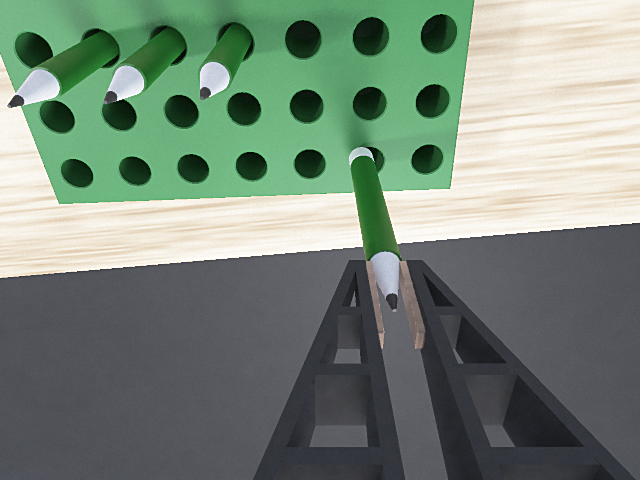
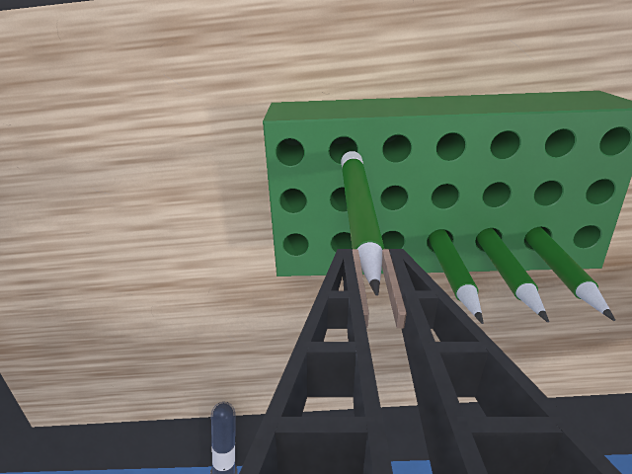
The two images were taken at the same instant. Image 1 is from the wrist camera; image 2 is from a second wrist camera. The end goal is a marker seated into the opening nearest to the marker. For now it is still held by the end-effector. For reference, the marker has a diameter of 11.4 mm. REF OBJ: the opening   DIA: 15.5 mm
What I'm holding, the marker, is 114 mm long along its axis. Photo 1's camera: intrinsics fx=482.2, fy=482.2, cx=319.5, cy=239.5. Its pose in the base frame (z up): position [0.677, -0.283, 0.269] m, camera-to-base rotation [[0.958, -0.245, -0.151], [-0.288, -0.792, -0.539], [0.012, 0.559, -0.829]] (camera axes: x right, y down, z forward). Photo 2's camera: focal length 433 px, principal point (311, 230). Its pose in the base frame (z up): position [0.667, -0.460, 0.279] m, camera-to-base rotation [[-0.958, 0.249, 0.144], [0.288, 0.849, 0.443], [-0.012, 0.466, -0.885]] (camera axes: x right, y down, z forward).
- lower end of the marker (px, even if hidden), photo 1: (360, 157)
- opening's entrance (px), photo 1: (368, 162)
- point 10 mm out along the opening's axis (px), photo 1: (370, 171)
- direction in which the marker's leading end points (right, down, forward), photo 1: [-0.01, -0.52, 0.85]
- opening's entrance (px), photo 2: (343, 150)
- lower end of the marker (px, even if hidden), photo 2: (351, 160)
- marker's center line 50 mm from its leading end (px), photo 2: (359, 202)
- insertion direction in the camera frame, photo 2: [0.01, -0.47, 0.88]
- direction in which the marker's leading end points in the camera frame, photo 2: [0.01, -0.51, 0.86]
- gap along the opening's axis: 4.1 mm
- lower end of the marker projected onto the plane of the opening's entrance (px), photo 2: (351, 158)
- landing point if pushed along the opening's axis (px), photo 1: (360, 154)
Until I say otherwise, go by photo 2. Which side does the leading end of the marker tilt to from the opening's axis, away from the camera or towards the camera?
towards
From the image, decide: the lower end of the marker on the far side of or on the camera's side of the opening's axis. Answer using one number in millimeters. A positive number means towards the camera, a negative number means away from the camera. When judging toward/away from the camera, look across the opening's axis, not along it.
-5.1
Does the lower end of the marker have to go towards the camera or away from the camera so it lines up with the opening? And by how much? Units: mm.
towards, 5.1 mm
